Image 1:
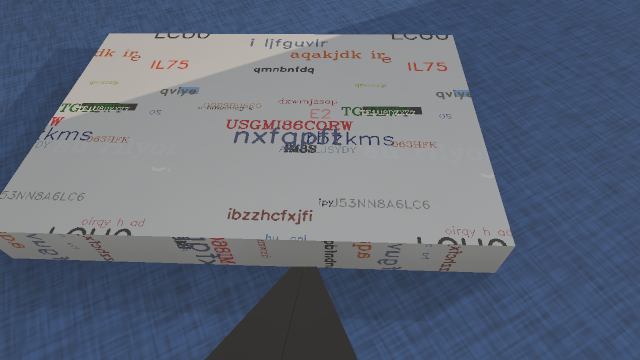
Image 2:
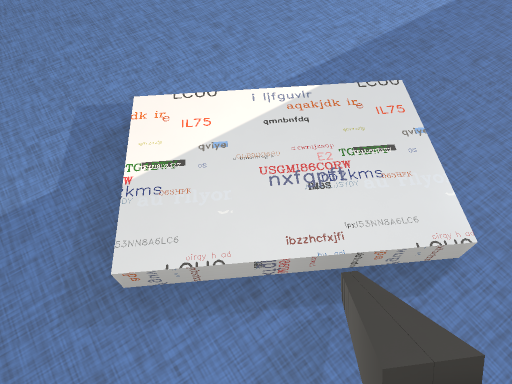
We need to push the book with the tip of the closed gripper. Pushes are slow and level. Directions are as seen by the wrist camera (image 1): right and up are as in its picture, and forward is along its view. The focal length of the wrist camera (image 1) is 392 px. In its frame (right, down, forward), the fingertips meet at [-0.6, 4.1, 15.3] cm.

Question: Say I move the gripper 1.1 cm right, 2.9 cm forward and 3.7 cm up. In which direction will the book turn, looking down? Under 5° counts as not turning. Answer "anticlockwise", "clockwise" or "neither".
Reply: anticlockwise

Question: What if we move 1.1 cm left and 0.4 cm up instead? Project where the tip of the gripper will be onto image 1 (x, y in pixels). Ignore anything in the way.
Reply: [276, 275]

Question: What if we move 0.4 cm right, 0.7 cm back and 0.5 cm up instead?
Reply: [315, 278]
